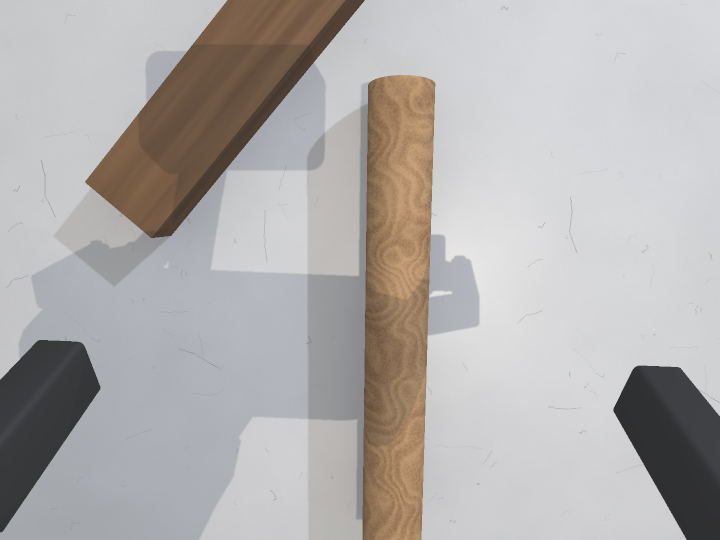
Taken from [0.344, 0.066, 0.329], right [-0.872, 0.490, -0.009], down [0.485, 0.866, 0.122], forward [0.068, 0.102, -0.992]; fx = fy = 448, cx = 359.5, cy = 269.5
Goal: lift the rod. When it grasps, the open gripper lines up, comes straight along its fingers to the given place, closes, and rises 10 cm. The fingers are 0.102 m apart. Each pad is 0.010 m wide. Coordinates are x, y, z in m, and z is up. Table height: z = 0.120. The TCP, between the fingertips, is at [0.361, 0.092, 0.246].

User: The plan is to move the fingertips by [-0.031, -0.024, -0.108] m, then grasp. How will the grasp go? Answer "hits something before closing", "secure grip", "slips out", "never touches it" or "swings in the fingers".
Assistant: secure grip

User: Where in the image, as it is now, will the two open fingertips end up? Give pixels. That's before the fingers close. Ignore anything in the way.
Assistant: [277, 197] and [518, 207]
